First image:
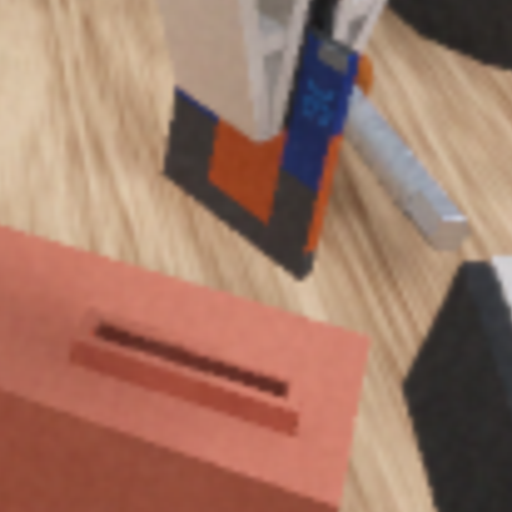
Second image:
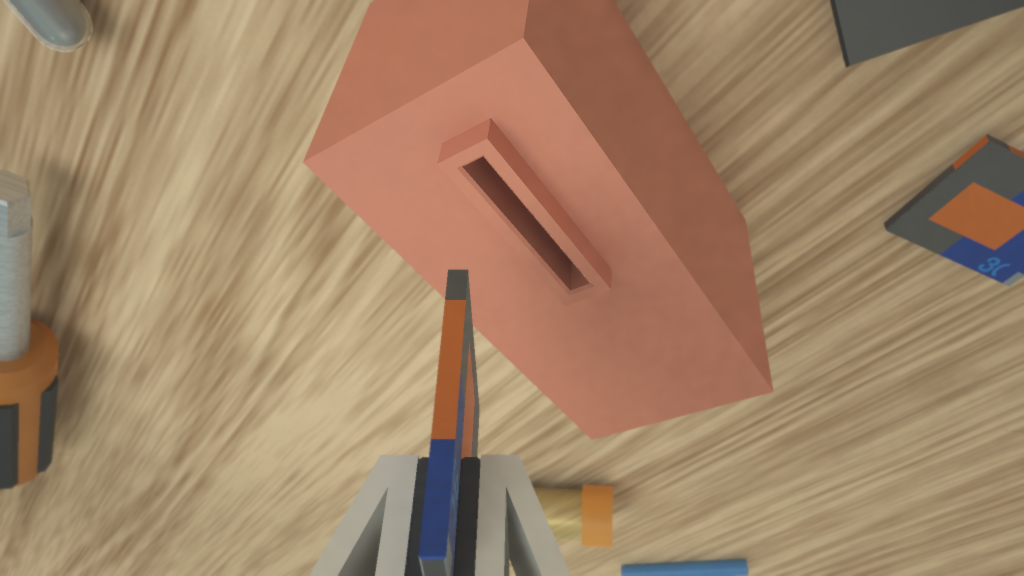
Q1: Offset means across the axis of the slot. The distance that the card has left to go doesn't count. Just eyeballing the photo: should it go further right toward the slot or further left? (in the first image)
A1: It should go further left.
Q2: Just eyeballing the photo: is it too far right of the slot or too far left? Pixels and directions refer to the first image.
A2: It's too far right.
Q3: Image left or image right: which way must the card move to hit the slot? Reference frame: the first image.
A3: Image left
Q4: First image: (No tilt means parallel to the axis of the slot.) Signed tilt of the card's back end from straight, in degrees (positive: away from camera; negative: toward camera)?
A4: -5.6°
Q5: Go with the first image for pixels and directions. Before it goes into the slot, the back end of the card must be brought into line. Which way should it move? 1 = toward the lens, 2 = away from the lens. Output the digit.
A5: 2
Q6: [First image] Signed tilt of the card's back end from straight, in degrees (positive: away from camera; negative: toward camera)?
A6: -5.6°
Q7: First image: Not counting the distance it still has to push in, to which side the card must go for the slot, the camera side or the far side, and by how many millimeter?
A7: To the camera side, 6.0 mm.
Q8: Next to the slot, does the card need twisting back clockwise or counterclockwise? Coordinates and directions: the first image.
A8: counterclockwise
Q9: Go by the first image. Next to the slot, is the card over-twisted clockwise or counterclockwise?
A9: clockwise
